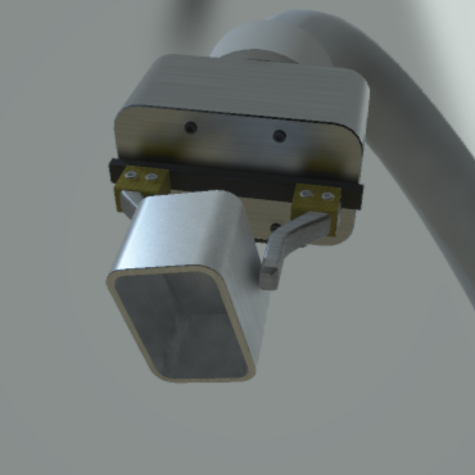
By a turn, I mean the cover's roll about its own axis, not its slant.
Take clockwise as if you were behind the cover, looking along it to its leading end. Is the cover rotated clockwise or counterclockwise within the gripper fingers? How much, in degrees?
13° clockwise
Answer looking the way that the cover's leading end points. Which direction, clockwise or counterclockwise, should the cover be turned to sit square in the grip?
Counterclockwise
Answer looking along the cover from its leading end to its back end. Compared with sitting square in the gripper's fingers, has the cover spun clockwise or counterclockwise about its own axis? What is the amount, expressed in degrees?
13° counterclockwise
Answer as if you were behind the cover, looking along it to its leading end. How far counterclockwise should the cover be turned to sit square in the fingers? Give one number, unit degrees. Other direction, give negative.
13
